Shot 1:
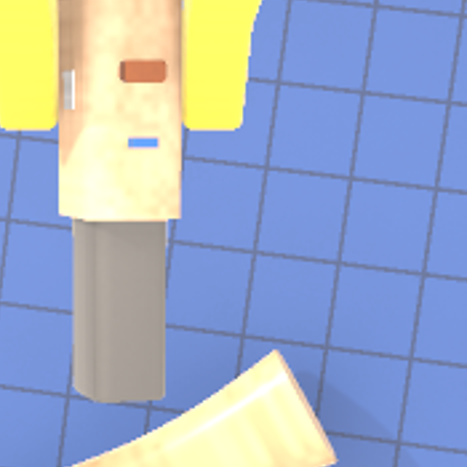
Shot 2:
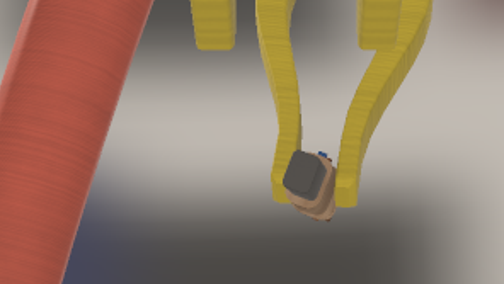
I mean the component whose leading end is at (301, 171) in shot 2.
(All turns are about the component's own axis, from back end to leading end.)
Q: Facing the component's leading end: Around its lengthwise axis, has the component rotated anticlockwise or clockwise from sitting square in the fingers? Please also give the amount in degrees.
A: 16.8° clockwise
